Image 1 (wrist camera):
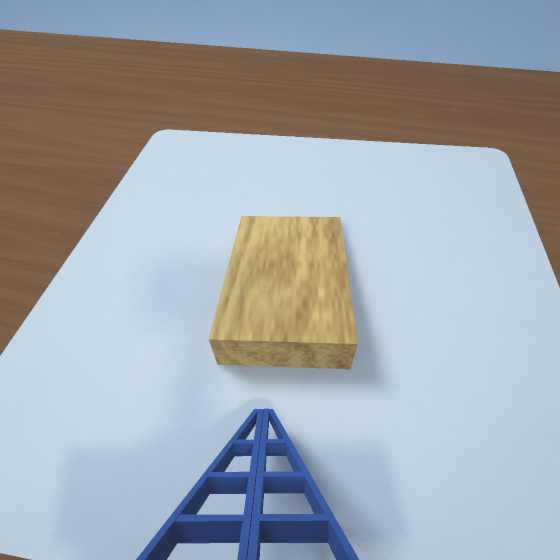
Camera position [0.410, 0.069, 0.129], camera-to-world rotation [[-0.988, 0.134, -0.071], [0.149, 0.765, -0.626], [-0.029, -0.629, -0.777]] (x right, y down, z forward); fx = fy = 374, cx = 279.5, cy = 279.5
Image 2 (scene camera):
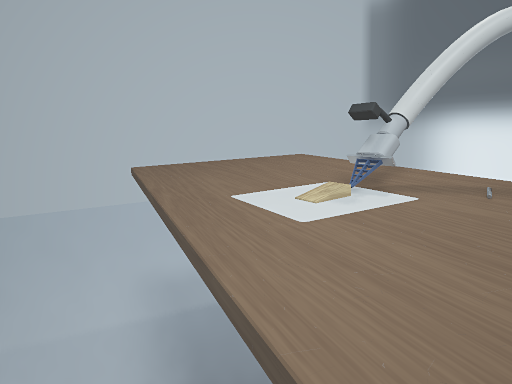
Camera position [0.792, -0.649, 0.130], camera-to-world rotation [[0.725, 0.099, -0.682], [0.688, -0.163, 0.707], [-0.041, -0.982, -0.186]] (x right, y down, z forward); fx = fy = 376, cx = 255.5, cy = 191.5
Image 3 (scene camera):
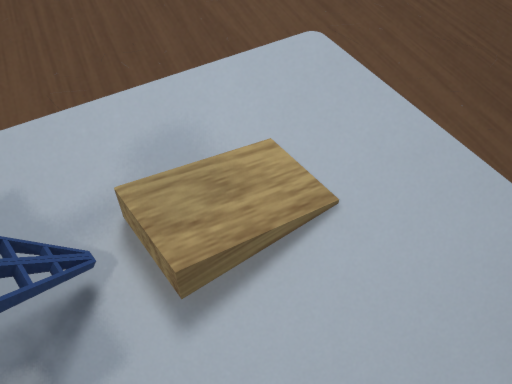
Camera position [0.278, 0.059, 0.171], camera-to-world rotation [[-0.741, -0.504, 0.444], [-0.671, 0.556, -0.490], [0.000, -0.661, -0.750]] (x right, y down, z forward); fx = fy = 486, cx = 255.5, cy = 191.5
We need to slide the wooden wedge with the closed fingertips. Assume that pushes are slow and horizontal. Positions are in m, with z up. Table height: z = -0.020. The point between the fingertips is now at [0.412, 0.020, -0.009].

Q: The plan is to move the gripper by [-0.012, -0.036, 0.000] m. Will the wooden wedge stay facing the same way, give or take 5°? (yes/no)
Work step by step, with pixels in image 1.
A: The push goes from [263, 413] to [281, 326].
In image 1, it goes mostly up.
The center of mass is at [286, 292]. Projected to the push's height, it's at [286, 287].
The push's line passes through the center of mass.
Pushing up, through the center of mass, slides it with almost no turn.
Answer: yes

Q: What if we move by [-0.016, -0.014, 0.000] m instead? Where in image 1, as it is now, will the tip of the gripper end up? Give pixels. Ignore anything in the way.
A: [299, 370]
